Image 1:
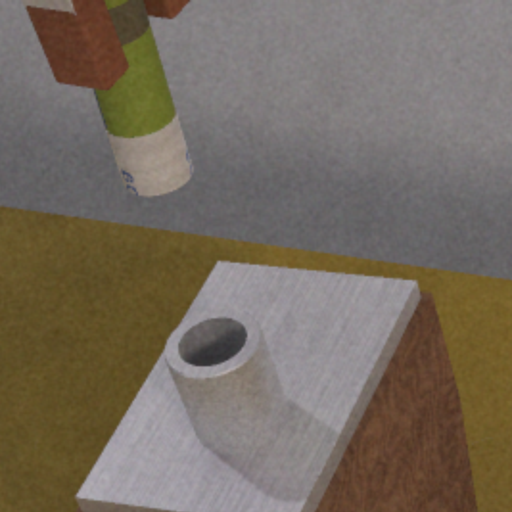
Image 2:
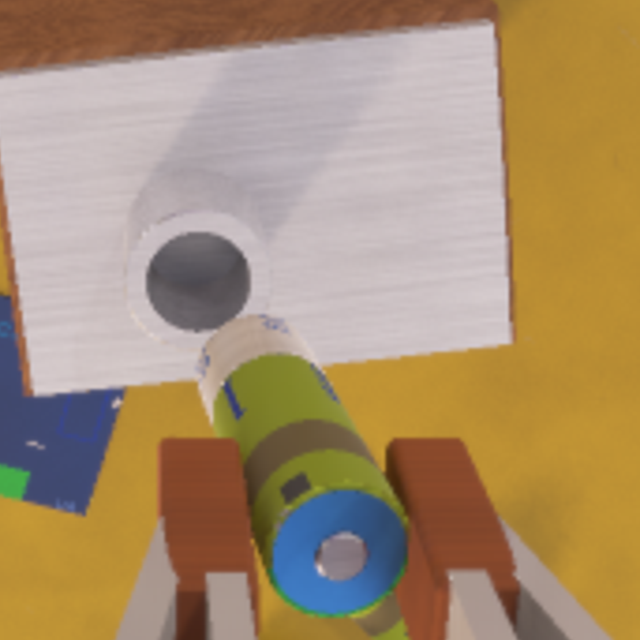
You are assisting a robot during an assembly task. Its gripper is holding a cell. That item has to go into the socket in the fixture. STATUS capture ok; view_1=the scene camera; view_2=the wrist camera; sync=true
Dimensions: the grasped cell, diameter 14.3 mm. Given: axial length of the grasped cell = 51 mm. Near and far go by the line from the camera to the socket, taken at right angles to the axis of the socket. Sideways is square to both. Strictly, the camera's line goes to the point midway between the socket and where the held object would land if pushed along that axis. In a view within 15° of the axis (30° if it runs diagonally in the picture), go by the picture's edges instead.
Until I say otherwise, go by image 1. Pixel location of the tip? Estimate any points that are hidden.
(159, 177)
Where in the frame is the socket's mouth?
(212, 341)
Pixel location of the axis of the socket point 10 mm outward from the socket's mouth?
(199, 308)
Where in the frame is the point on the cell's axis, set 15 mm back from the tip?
(139, 115)
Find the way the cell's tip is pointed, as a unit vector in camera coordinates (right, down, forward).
[0.10, 0.74, 0.66]
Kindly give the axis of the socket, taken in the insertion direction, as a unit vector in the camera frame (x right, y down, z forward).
[0.12, 0.67, 0.73]
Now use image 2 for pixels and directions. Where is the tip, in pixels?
(254, 369)
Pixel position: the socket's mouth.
(198, 282)
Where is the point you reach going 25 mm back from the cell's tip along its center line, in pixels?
(291, 449)
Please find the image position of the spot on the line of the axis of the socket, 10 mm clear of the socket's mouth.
(201, 304)
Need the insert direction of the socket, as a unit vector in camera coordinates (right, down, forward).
[0.01, -0.31, 0.95]
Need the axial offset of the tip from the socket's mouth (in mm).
41.3
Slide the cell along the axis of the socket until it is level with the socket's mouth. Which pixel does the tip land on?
(235, 266)
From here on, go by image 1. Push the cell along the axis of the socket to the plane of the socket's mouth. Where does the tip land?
(214, 323)
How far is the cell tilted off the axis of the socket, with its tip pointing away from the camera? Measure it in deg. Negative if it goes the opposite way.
-4
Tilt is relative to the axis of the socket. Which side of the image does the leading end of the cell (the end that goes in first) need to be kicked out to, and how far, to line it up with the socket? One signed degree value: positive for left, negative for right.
-3°
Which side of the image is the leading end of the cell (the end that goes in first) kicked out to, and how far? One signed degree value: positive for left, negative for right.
3°
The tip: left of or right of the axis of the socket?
right
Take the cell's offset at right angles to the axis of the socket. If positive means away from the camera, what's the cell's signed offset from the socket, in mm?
+5.5 mm
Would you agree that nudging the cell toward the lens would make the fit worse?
No
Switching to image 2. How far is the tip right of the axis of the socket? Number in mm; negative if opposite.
+5.6
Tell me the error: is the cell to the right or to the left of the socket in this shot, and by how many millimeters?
To the right, 5.6 millimeters
